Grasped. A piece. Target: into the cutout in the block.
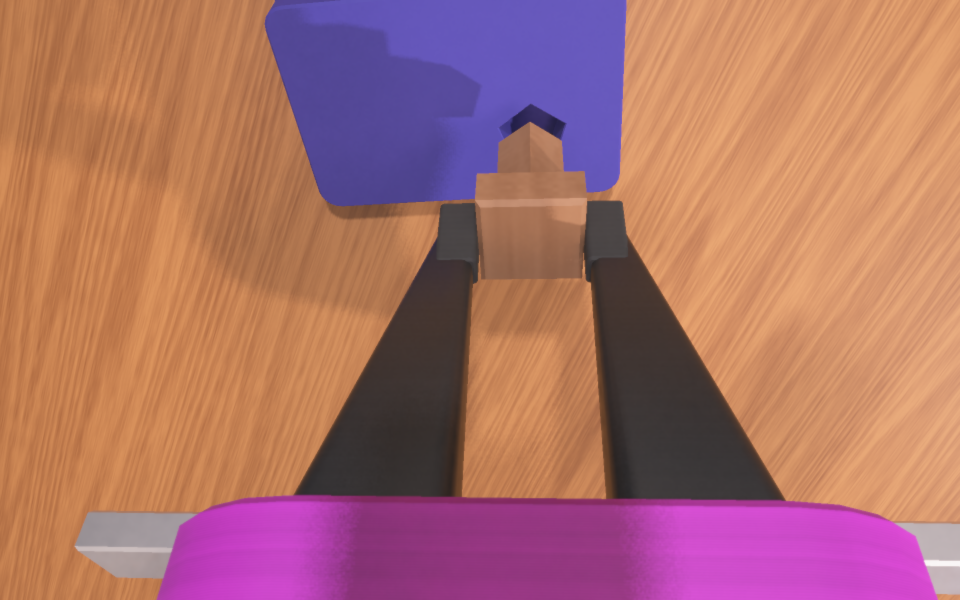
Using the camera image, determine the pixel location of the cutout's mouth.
(532, 135)

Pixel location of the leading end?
(530, 150)

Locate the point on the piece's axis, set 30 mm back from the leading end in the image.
(531, 236)

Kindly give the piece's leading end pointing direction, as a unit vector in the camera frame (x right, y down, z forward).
[0.04, -0.72, 0.69]

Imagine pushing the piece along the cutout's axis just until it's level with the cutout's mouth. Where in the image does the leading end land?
(530, 108)

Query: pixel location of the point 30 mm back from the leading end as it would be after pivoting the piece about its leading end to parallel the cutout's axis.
(530, 235)

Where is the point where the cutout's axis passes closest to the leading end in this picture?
(532, 178)

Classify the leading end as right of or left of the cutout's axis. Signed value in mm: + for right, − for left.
-0.6

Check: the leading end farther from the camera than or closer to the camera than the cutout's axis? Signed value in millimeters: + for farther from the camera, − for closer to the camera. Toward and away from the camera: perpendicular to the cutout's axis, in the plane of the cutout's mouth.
-7.8

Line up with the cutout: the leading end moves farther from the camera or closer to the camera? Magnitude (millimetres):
farther, 7.8 mm

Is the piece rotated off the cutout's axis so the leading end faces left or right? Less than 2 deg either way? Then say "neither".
neither

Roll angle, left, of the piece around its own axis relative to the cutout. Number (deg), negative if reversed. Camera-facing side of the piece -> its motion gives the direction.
-3
